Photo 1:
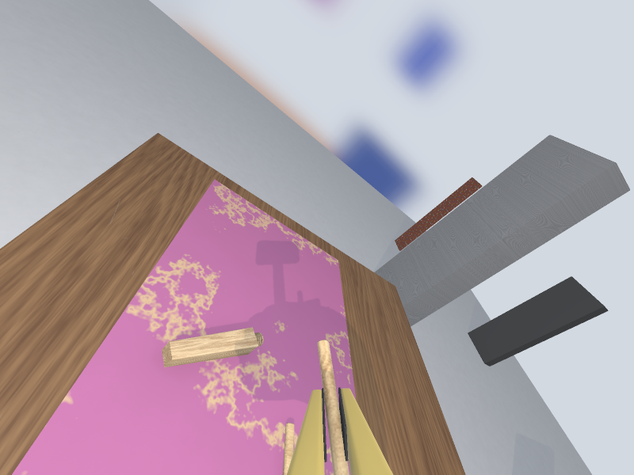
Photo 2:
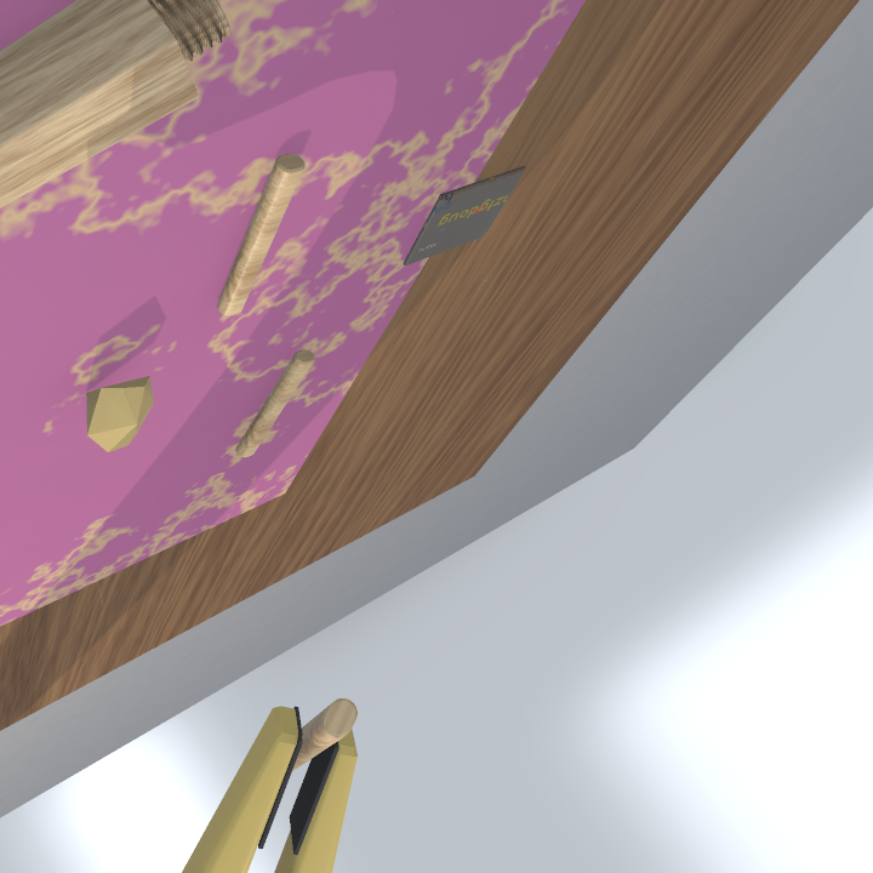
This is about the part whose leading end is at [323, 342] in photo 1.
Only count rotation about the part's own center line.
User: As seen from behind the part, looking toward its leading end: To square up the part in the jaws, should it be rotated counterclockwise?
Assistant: no
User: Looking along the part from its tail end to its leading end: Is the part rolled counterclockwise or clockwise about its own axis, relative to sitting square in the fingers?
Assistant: counterclockwise
